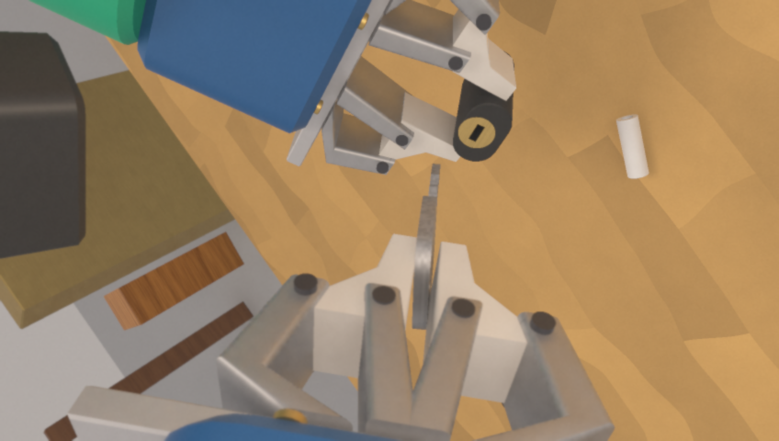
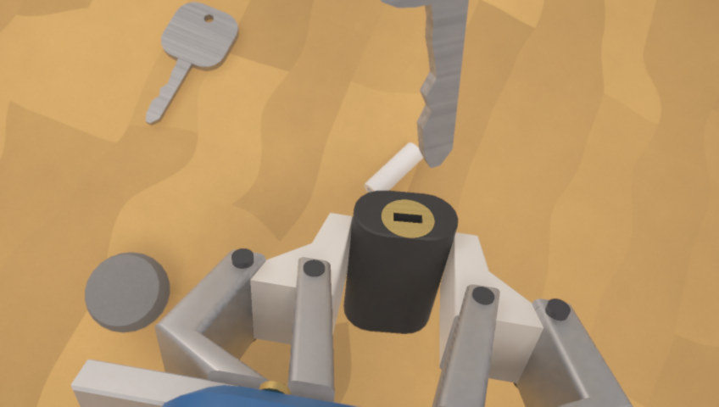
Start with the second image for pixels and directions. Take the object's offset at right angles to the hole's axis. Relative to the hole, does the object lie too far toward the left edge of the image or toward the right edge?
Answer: It lies too far toward the right edge.

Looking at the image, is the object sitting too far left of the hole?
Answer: No

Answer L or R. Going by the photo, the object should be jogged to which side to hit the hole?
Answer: L

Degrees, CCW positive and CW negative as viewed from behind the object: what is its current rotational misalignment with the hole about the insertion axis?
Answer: 23°

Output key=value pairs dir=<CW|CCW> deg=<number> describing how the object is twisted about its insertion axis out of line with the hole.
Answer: dir=CCW deg=23

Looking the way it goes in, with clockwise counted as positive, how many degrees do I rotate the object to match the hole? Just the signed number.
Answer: +23

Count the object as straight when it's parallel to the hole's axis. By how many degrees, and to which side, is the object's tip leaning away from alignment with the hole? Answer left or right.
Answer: 7 degrees, right

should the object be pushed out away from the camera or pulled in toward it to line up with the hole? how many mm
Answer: pushed out away from the camera, 11.2 mm

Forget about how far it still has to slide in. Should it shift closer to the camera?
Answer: No

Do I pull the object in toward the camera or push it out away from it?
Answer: Push it out away from the camera, 11.2 mm.

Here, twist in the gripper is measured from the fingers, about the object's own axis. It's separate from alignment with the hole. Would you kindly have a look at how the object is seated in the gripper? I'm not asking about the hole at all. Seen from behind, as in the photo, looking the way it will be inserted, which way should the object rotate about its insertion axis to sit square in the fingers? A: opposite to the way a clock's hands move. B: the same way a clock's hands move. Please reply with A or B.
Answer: B

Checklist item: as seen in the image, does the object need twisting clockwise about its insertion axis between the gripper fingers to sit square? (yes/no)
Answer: Yes

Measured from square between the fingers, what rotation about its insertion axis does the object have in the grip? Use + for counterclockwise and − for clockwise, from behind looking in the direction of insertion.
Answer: 6°
